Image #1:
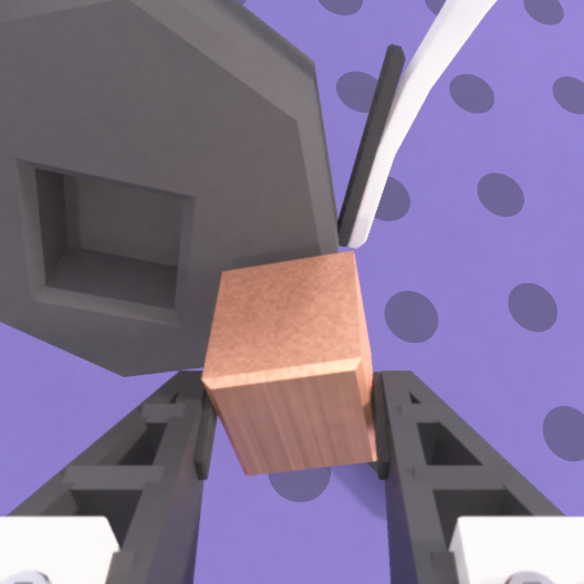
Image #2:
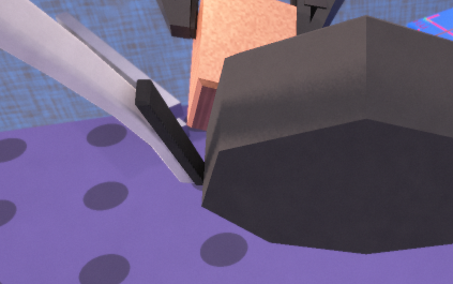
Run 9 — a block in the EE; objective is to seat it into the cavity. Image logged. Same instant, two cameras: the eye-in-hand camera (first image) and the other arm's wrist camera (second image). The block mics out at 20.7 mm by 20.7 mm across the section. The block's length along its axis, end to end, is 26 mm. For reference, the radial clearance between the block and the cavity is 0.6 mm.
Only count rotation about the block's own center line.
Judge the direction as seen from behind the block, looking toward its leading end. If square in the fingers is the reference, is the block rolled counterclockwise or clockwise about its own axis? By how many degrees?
11° counterclockwise
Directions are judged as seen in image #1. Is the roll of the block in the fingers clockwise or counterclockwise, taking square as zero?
counterclockwise
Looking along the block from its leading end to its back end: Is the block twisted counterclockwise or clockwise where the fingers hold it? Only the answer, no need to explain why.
clockwise
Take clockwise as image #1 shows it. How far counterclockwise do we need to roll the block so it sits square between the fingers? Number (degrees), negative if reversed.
-11
